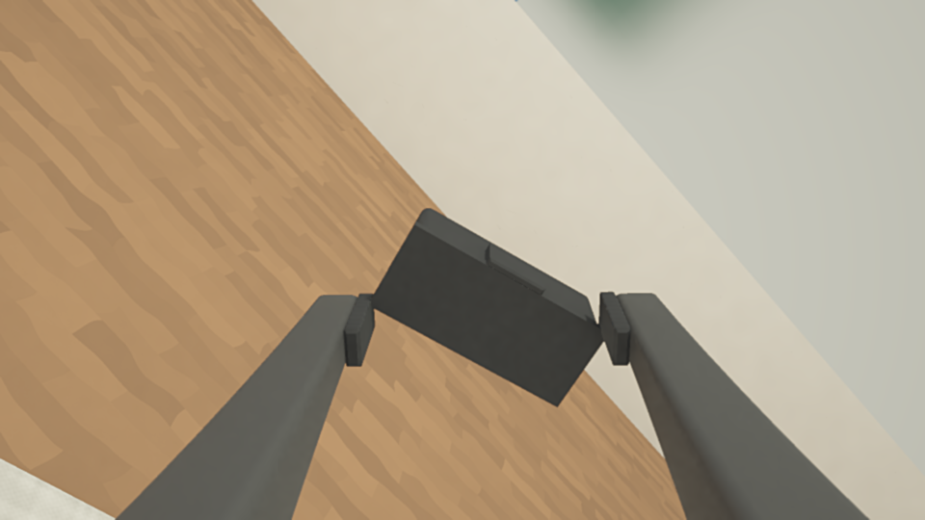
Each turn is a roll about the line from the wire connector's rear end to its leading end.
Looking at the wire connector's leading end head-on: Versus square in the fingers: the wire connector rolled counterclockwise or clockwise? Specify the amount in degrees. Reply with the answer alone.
counterclockwise, 31.1 degrees
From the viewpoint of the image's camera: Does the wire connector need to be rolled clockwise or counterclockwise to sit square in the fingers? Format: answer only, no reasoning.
counterclockwise
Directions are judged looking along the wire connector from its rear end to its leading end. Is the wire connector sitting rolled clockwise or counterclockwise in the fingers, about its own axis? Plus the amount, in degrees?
clockwise, 31.1 degrees
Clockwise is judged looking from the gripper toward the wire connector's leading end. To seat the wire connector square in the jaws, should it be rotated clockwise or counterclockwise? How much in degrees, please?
counterclockwise, 31.1 degrees
